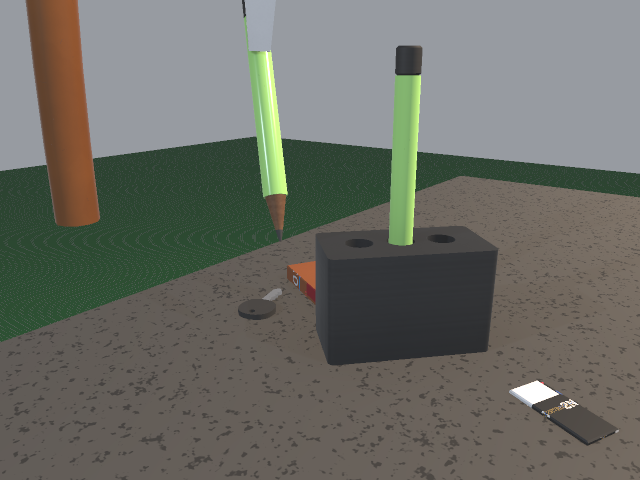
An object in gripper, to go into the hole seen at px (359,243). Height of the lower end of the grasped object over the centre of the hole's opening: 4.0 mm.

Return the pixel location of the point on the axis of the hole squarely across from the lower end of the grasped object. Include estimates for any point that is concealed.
(359, 235)
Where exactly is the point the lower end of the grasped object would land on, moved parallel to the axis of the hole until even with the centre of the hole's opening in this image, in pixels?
(280, 248)
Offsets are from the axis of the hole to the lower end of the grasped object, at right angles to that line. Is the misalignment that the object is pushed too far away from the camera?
No
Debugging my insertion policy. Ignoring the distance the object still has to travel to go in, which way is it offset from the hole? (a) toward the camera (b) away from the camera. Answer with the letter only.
a
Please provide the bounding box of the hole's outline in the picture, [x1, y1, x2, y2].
[344, 238, 373, 247]
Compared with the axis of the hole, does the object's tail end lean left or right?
left
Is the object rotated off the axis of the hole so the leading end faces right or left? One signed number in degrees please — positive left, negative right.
-7
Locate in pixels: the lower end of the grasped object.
(280, 241)
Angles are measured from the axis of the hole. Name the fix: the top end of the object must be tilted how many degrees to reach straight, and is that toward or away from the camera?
25 degrees toward the camera
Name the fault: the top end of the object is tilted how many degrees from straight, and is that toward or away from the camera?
25 degrees away from the camera
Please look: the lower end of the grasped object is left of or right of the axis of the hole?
left
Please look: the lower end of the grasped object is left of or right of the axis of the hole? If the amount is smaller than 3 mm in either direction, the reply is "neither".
left
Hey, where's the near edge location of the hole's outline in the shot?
(360, 247)
